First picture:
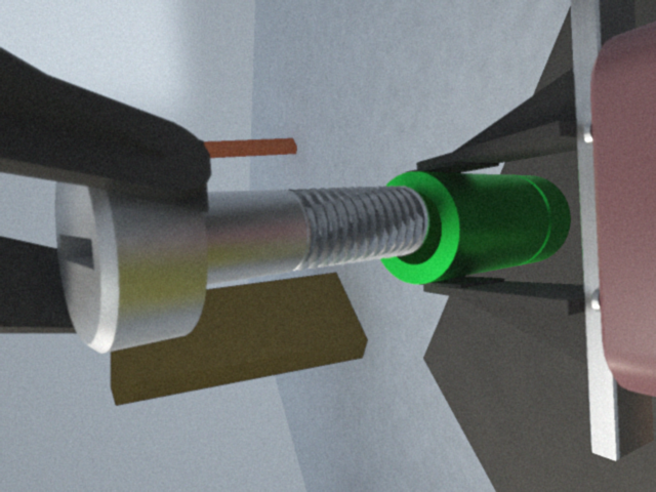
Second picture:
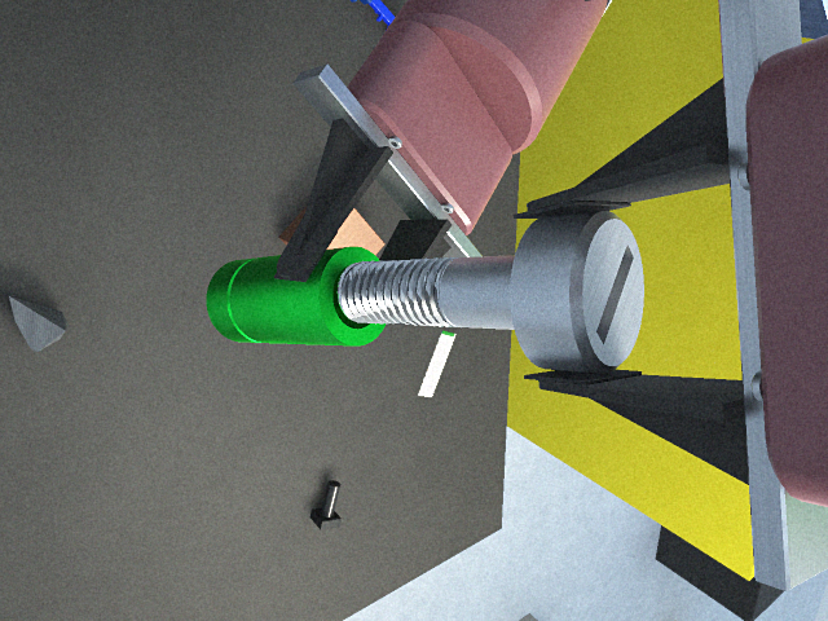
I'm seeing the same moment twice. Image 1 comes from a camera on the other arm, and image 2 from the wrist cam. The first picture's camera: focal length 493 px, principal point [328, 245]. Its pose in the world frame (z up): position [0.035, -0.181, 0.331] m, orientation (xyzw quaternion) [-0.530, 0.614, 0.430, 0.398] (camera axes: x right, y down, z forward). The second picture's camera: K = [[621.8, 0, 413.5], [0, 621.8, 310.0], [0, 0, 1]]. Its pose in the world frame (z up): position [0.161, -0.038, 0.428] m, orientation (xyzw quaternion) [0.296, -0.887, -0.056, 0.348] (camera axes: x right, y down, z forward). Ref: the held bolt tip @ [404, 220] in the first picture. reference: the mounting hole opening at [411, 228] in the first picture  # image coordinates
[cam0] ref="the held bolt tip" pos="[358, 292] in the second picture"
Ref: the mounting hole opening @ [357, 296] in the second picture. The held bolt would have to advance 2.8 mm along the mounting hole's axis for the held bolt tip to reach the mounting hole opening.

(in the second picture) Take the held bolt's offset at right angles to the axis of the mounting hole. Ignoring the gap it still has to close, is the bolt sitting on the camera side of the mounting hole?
Yes
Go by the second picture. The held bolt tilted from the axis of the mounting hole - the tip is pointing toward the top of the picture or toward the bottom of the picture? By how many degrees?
Up, 2 deg
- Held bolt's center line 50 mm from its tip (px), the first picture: [250, 234]
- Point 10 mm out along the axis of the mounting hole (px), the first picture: [388, 230]
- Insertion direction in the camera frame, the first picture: [0.77, -0.07, 0.64]
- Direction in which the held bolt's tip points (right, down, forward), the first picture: [0.78, -0.09, 0.62]
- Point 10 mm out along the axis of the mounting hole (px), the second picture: [379, 295]
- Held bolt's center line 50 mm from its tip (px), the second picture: [487, 292]
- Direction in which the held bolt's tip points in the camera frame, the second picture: [-0.75, -0.02, 0.66]
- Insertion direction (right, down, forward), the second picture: [-0.75, 0.01, 0.66]
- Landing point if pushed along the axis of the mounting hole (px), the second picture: [352, 292]
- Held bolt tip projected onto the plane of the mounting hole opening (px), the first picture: [410, 219]
